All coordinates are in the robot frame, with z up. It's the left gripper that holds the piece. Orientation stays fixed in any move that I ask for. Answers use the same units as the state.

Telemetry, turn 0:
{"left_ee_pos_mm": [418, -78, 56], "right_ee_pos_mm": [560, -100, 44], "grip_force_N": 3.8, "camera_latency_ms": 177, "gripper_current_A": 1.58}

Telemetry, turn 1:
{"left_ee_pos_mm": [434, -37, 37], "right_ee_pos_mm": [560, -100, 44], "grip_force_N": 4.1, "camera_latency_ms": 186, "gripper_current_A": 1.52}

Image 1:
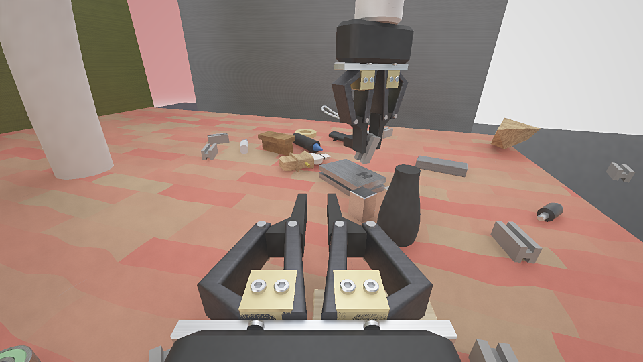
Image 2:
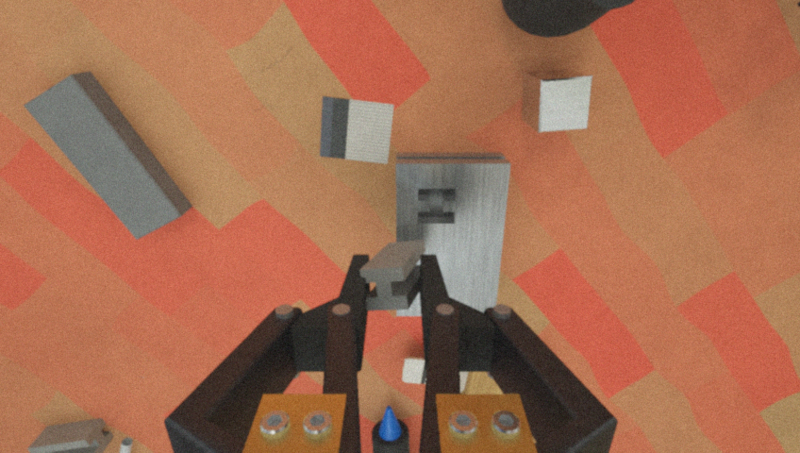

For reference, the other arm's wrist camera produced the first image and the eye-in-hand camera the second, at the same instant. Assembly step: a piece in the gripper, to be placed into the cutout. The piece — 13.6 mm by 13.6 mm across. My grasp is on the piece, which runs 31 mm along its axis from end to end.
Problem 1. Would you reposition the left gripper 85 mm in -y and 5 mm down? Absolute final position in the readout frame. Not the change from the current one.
[434, -122, 32]
